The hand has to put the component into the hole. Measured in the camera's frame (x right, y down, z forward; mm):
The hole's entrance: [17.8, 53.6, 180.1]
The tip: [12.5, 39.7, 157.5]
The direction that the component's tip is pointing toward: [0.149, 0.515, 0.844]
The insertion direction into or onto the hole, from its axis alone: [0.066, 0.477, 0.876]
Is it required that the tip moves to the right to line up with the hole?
yes
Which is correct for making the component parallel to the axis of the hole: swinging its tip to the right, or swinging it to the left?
left
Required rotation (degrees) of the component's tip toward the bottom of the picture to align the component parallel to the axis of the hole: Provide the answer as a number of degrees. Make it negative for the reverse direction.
-2.8
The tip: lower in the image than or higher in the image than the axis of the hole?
higher
